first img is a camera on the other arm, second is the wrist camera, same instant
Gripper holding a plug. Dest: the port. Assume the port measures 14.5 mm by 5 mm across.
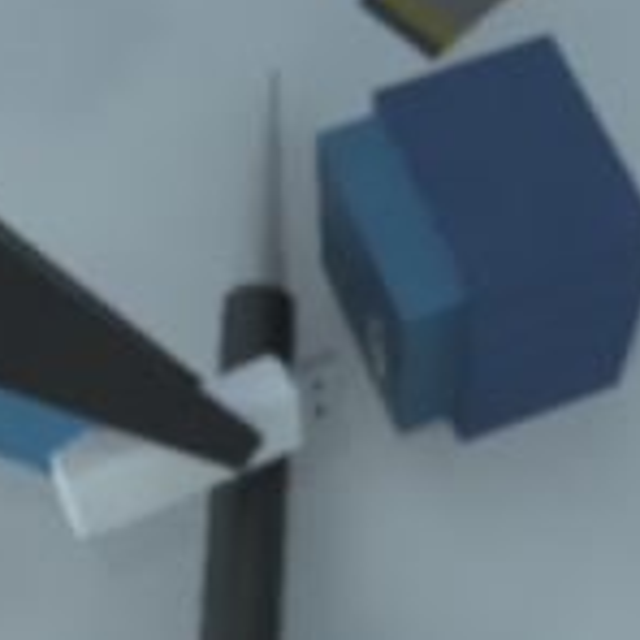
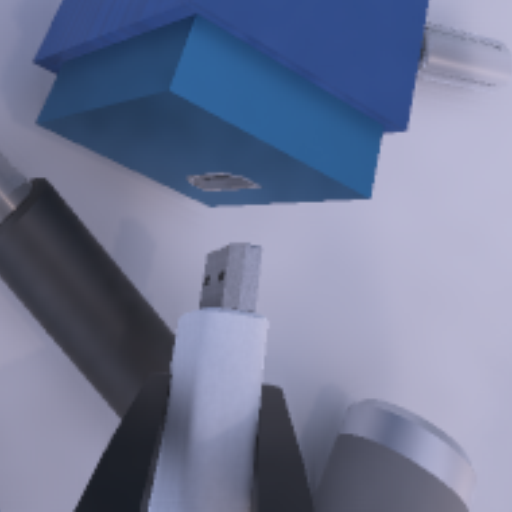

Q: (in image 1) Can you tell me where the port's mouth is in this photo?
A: [377, 345]
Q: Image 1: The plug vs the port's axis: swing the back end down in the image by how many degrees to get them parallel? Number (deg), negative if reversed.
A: -4
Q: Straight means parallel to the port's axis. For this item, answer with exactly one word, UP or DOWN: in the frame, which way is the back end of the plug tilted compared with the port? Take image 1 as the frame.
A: DOWN
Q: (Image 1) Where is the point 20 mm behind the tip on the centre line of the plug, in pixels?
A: [226, 426]
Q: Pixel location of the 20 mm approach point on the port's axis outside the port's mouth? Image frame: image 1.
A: [265, 385]
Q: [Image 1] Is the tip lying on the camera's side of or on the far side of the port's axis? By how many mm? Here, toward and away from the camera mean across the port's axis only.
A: 4.1 mm to the camera's side
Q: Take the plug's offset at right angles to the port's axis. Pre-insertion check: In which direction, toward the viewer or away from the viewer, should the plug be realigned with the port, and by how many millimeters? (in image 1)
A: Away from the viewer, 4.1 mm
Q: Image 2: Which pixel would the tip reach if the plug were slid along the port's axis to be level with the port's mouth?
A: [248, 191]
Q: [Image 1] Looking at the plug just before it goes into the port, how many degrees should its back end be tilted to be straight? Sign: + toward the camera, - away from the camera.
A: -8°
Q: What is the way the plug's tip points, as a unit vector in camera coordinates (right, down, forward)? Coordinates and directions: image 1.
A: [0.87, -0.38, 0.32]
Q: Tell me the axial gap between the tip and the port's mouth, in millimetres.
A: 9.3
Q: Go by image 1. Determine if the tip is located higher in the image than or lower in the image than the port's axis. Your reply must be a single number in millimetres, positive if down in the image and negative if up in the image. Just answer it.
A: 2.8
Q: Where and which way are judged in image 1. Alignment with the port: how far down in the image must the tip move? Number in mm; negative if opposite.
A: -2.8
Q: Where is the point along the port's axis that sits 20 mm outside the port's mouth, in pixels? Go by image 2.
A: [178, 317]
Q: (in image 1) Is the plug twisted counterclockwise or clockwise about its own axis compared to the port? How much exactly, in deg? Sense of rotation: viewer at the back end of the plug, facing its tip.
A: 15° counterclockwise
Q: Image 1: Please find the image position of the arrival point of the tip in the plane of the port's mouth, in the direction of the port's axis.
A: [387, 360]
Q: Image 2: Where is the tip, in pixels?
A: [231, 250]
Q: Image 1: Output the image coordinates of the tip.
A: [335, 378]
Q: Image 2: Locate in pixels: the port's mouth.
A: [219, 181]
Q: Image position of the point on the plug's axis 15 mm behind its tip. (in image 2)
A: [216, 363]
